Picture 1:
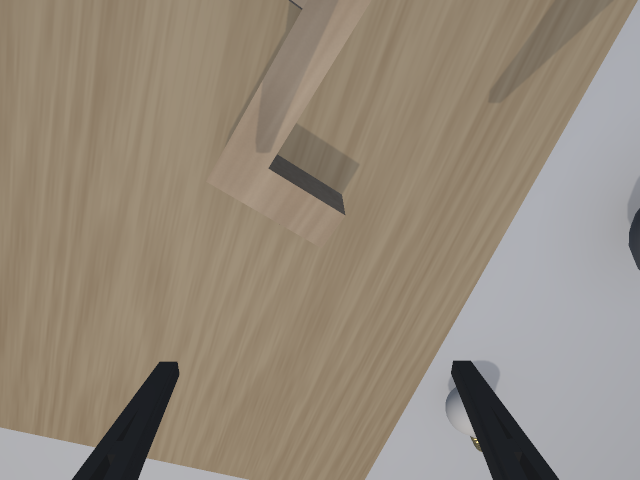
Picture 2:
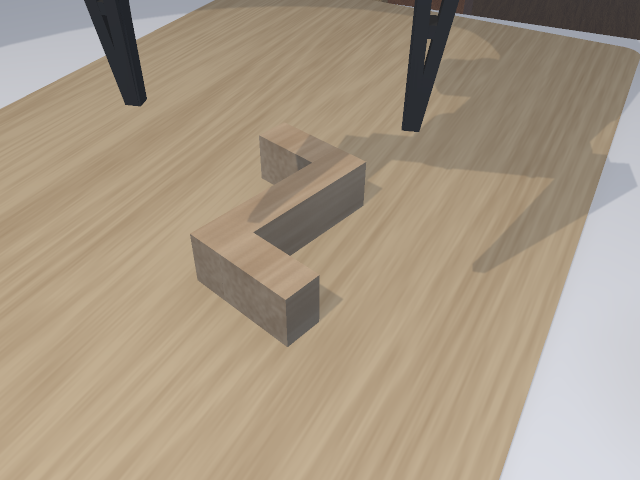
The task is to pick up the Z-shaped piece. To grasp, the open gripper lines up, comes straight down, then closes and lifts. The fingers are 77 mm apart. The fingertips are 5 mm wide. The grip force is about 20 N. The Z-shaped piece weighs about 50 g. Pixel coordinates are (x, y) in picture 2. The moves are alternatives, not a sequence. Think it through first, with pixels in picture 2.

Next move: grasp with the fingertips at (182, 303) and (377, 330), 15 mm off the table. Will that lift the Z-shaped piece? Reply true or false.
Way in: clear.
The fingers overlap it by 12 mm from their tips.
They meet a corner or a slope.
That's too steep for friction to hold.
Answer: false

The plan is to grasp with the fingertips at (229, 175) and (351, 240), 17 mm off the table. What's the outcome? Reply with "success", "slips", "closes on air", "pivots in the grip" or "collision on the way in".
Way in: clear.
The fingers overlap it by 9 mm from their tips.
Width at the pads: 18 mm
Once gripped, the pads press on it head-on.
Weight: about 50 g
Center of mass: (285, 218), 4 mm horizontally from the middle of where it's gripped
The pads can hold that.
Answer: success
